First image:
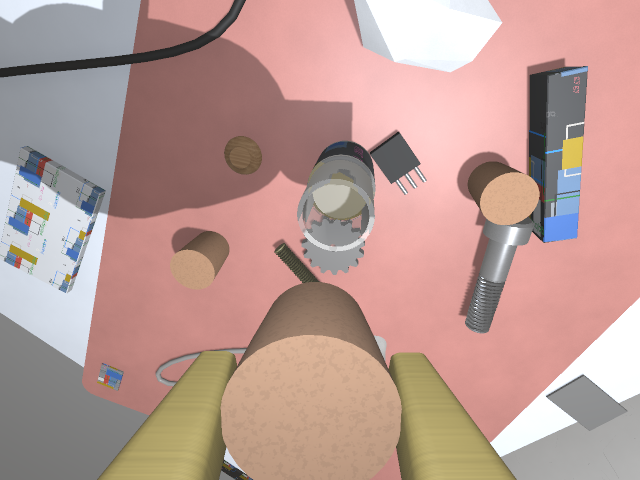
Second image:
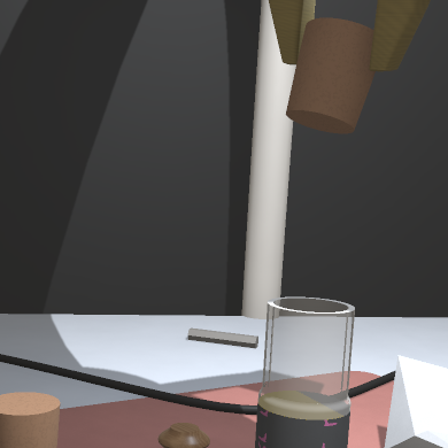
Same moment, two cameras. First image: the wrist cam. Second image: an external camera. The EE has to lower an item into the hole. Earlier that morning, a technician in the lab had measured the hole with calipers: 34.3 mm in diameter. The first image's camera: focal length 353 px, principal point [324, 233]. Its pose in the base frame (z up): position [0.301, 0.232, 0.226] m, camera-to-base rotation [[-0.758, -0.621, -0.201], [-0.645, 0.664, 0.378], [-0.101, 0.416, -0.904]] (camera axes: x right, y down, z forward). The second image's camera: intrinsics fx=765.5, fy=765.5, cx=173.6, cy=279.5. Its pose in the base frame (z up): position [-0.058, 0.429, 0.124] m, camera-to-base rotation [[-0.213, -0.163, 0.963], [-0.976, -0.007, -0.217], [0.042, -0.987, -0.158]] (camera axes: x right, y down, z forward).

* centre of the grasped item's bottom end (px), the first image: [315, 330]
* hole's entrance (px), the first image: [335, 216]
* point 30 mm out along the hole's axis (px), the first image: [330, 242]
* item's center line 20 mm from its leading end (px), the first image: [313, 365]
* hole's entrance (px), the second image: [310, 304]
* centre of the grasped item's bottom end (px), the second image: [319, 122]
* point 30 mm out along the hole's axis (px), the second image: [315, 240]
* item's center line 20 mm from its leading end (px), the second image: [332, 78]
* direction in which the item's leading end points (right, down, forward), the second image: [-0.28, 0.96, 0.01]
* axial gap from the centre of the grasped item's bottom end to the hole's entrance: 82.3 mm
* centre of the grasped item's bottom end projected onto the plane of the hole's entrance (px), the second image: [306, 306]
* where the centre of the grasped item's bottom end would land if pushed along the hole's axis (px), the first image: [335, 224]
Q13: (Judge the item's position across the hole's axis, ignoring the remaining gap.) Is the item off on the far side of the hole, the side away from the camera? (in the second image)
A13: No
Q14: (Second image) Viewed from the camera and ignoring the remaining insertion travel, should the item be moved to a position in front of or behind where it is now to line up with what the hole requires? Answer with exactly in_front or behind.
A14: behind
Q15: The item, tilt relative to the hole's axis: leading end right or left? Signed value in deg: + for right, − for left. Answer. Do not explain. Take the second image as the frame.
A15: -12
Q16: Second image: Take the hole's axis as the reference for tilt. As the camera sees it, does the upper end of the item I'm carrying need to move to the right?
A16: No
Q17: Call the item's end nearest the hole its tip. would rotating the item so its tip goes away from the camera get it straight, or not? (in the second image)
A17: yes
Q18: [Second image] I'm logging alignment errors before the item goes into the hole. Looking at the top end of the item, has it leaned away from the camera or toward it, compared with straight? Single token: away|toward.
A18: away
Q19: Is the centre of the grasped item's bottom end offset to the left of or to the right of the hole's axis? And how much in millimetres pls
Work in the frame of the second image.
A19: left, 1.9 mm
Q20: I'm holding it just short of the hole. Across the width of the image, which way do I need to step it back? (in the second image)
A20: To the right.
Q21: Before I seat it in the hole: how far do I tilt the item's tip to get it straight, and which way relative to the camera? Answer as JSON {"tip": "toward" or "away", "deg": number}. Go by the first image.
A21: {"tip": "toward", "deg": 16}
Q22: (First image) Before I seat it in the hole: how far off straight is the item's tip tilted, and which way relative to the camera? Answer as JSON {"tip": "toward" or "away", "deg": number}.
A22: {"tip": "away", "deg": 16}
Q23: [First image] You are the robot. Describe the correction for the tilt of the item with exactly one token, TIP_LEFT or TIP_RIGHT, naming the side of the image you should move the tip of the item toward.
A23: TIP_RIGHT
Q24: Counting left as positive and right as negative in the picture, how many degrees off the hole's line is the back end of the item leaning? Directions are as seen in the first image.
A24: -3°
